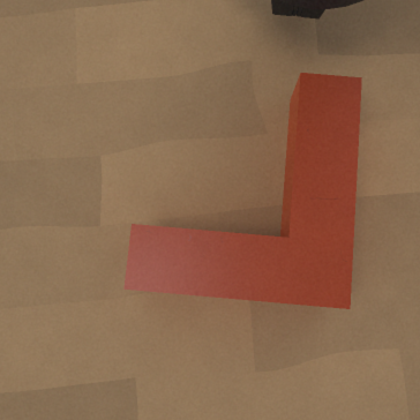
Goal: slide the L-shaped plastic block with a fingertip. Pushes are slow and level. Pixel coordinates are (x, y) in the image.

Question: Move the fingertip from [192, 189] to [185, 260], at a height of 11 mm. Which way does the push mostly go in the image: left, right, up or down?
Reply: down

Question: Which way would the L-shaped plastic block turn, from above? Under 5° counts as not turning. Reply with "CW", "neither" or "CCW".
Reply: CCW
